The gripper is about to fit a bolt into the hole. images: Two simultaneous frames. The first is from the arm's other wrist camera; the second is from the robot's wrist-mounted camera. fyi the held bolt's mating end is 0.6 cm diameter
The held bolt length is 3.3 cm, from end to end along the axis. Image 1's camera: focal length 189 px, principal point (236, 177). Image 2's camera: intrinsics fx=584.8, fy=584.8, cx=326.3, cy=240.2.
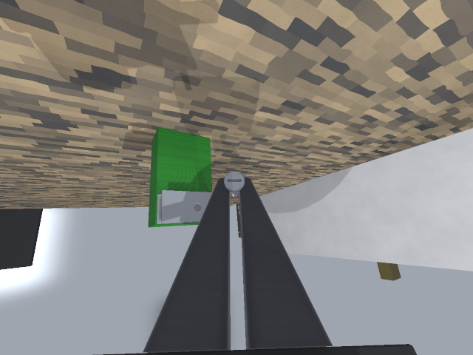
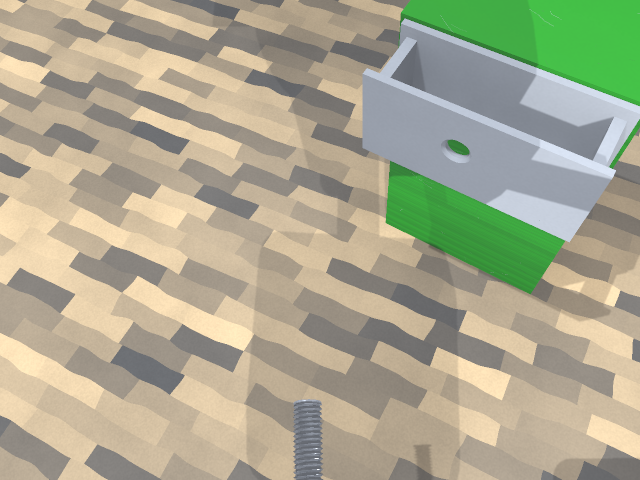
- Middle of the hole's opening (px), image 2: (455, 151)
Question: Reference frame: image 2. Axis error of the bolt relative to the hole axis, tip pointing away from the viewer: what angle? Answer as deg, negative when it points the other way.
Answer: +5.9
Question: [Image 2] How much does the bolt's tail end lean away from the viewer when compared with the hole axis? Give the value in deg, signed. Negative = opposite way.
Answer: -5.9
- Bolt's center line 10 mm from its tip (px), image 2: (308, 453)
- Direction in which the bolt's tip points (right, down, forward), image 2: [-0.03, -0.89, 0.45]
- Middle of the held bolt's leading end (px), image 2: (307, 402)
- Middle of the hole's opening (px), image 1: (197, 207)
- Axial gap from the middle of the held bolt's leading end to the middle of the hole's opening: 71.6 mm
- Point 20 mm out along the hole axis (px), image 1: (205, 204)
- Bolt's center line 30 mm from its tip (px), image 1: (234, 182)
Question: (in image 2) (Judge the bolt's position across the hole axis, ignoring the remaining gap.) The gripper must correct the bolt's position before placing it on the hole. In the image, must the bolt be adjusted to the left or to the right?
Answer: To the left
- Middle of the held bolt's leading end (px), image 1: (234, 193)
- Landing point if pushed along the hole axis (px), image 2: (460, 154)
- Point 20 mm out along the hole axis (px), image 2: (418, 210)
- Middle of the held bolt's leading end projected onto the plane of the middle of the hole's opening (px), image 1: (196, 206)
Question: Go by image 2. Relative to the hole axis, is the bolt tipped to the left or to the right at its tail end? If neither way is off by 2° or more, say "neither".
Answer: Right
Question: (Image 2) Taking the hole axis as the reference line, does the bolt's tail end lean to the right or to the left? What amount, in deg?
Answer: Right, 32.6°
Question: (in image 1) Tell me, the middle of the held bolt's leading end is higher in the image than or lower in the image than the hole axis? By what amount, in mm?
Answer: Higher, 0.7 mm
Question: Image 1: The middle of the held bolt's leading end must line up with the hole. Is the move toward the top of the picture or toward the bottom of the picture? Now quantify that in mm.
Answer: Down, 0.7 mm
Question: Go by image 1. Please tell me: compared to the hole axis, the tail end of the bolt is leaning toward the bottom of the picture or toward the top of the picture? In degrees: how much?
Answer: Up, 11.0°
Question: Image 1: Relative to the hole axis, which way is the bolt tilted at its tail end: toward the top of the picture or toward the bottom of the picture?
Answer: Up
